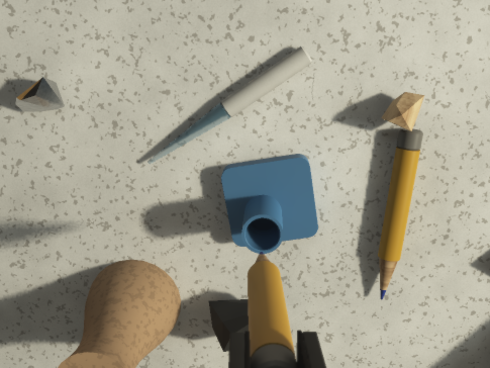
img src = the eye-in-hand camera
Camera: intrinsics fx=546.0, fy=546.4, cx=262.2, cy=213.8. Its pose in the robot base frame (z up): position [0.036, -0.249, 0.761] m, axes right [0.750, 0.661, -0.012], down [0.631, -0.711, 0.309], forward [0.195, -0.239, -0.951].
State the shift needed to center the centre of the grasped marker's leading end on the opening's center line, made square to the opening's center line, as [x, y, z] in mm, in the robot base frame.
[2.5, -2.8, 0.0]

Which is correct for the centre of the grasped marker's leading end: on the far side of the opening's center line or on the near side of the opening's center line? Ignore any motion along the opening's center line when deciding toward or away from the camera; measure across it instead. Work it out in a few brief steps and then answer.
Leading end at (261, 252), opening at (262, 234)
Gap along the axis ≈ 34.0 mm
Pushed straight in, it lands at (262, 227)
Its miss has a component of 7.2 px to the near side
Scale that way ≈ 1.88 px/mm
Offset = 7.2 / 1.88 = 3.8 mm
Answer: near side

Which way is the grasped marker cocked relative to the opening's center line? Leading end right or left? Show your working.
Leading end at (261, 252)
50 mm back along its center line: (266, 300)
If it were straight, that would be at (259, 306)
The difference has a component of 6.7 px right
At about 2.83 px/mm, that's 6.7 / 2.83 = 2.4 mm
Its back end leans asin(2.4 / 50) = 3° that way, so its leading end points left
Answer: left

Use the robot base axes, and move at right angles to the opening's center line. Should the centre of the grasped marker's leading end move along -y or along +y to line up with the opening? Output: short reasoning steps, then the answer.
Move right ≈ 0.2 mm, along [0.77, 0.63, 0.00]
Move to the far side ≈ 3.8 mm, along [0.63, -0.77, 0.00]
y: 0.2 × 0.63 + 3.8 × -0.77 = -2.8 mm
Answer: -y

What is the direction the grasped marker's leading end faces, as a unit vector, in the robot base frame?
[-0.01, -0.07, -1.00]

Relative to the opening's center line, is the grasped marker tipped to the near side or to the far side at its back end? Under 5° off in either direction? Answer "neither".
neither

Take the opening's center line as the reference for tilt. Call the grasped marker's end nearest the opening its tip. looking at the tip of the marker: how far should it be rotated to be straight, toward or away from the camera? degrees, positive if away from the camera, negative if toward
-3°

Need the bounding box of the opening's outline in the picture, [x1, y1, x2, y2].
[245, 218, 279, 250]

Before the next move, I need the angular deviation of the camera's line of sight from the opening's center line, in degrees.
20°

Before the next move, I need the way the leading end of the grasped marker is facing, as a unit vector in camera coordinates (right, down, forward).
[-0.04, -0.27, 0.96]

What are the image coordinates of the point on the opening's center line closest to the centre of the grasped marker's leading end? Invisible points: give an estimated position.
(261, 260)

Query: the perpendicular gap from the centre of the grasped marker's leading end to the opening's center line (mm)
3.8 mm
